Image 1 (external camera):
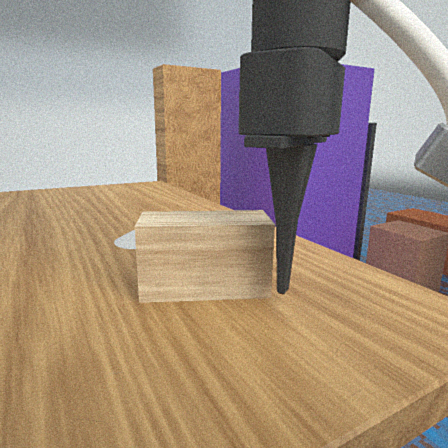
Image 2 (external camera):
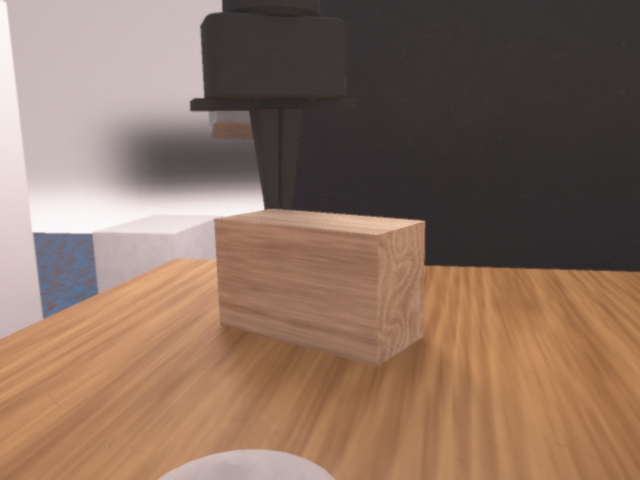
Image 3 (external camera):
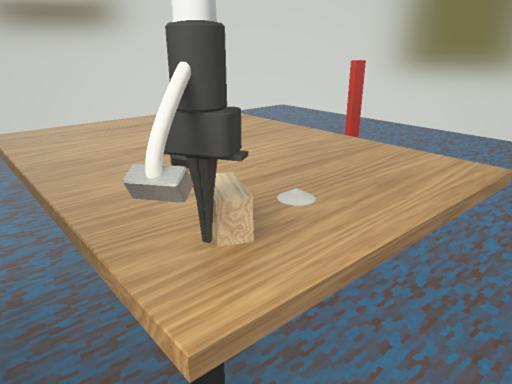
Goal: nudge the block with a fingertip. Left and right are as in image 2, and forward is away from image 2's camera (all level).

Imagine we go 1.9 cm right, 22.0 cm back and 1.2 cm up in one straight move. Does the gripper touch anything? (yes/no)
yes
